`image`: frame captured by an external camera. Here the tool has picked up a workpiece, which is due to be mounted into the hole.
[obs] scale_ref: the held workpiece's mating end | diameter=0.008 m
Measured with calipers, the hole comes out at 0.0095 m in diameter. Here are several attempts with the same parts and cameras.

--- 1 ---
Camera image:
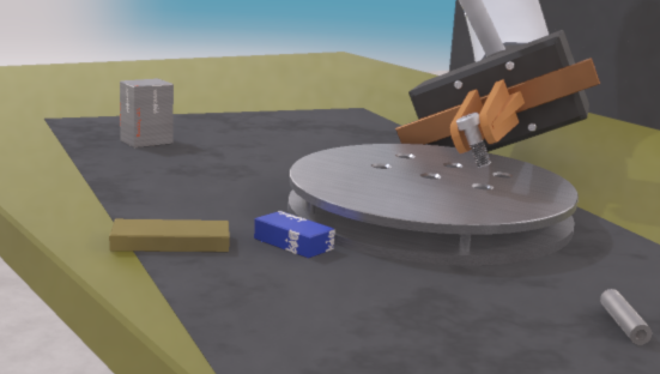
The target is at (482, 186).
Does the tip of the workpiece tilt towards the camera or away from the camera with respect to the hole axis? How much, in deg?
3.8° towards

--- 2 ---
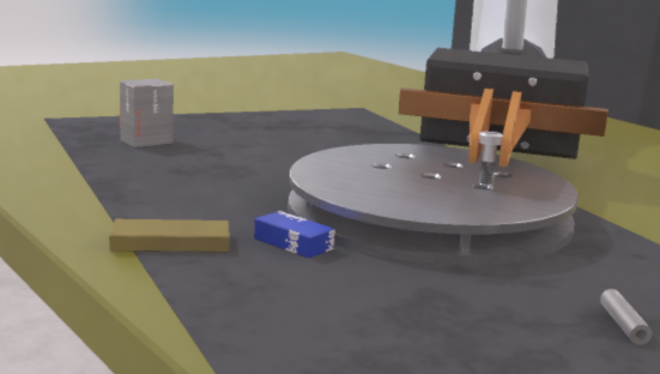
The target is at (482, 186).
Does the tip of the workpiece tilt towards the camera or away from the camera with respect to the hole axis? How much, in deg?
3.8° towards

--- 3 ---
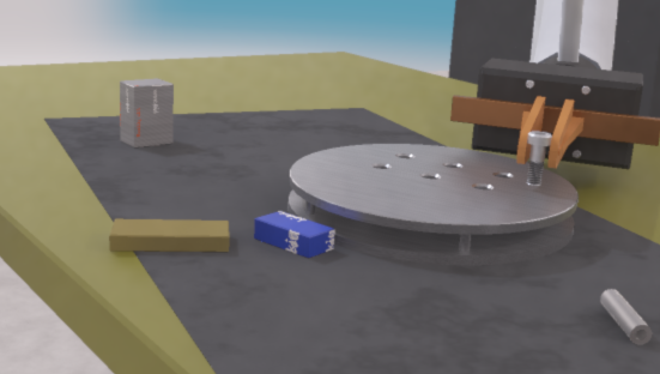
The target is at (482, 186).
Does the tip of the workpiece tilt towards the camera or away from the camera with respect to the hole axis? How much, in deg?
0.7° towards

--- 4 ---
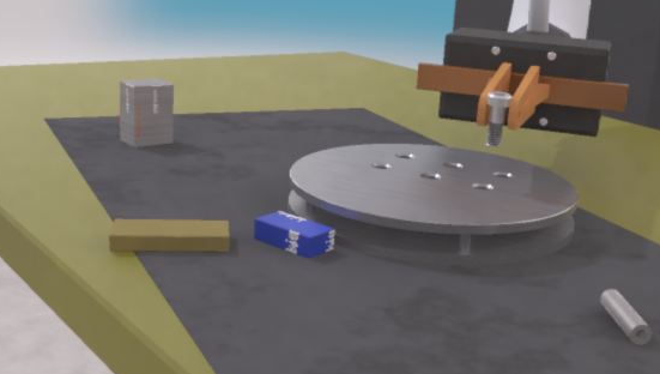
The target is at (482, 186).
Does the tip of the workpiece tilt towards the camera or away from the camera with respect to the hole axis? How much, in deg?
3.3° away

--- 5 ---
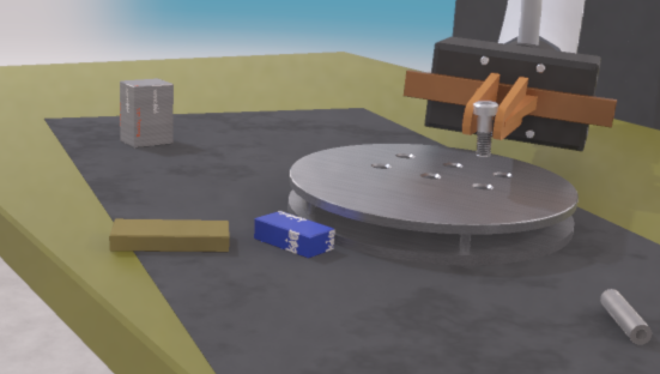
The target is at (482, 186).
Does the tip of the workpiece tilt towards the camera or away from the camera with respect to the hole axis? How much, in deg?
1.7° away

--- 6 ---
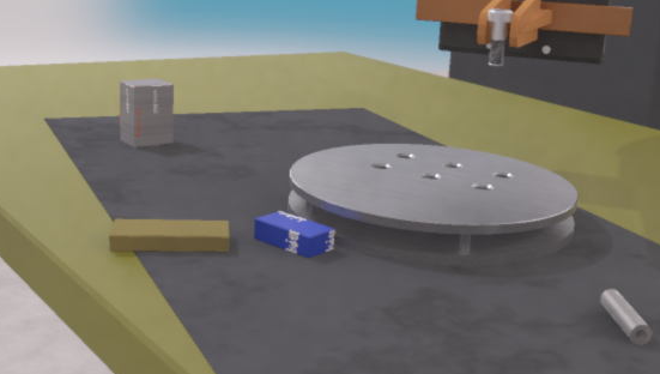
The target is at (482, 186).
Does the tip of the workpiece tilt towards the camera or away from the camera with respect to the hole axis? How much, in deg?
0.5° away

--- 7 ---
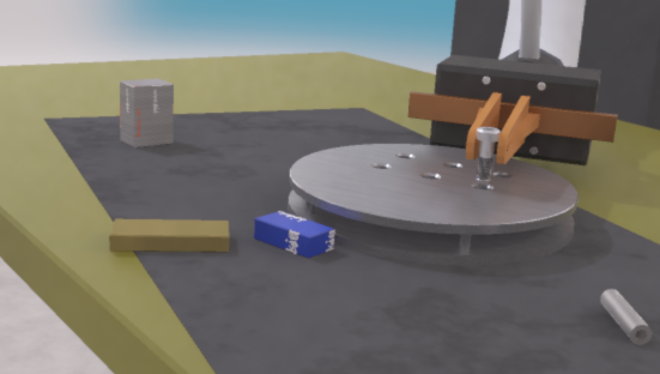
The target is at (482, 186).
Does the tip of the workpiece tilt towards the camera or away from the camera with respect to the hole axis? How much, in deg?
0.0°
